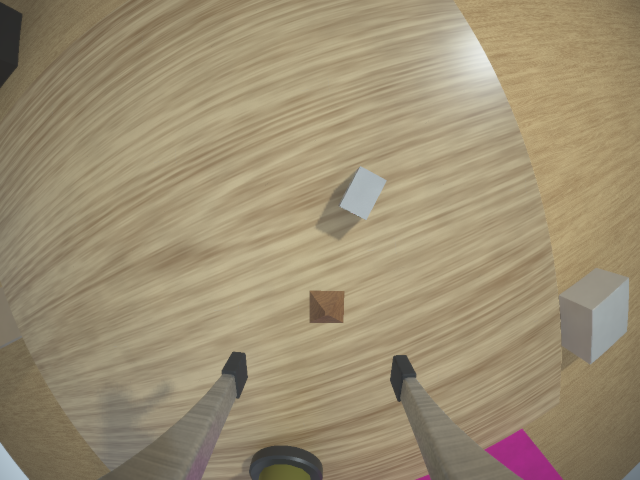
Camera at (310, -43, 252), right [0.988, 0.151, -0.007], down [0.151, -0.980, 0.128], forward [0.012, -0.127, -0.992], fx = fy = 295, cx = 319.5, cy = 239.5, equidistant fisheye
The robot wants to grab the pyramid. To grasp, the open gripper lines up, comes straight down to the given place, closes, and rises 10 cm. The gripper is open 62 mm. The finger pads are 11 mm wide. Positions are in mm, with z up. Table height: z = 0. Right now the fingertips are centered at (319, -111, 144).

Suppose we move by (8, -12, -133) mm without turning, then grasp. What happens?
It slips out as the fingers close.

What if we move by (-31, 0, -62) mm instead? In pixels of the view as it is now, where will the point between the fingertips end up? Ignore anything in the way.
(270, 308)

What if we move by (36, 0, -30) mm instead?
(387, 345)
